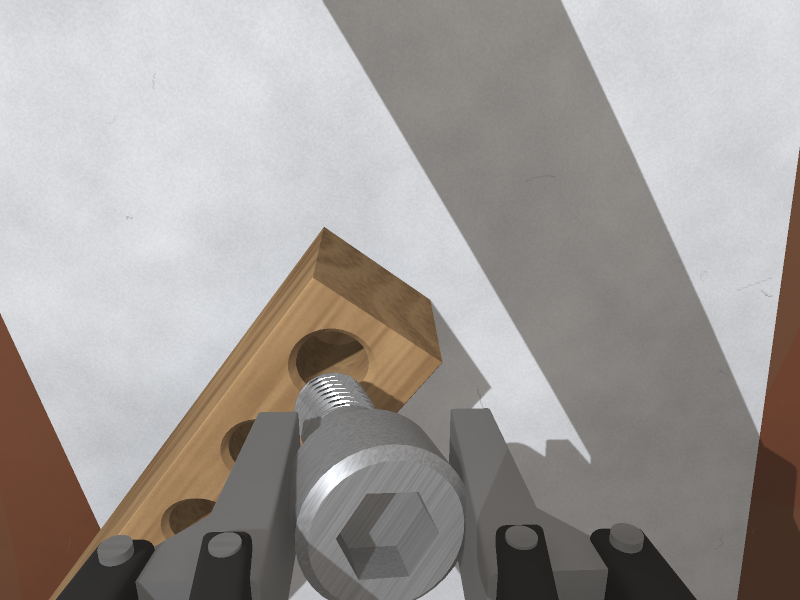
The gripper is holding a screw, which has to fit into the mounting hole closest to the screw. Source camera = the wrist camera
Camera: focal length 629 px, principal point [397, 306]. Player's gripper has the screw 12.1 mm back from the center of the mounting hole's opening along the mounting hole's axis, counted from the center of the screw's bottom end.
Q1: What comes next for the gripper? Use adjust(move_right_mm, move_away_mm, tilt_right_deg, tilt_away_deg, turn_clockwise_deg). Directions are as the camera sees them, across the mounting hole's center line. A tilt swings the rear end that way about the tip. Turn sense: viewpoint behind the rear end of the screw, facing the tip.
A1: adjust(-0.9, -4.8, -11, 16, 0)
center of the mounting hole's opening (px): [332, 367]
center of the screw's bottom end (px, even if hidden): [331, 406]
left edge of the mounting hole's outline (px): [295, 363]
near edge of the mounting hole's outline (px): [335, 335]
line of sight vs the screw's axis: 22°
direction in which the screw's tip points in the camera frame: [-0.25, -0.19, 0.95]
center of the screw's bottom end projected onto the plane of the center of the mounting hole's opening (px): [333, 382]
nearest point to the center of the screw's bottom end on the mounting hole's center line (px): [329, 391]
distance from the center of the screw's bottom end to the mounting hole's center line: 4.9 mm
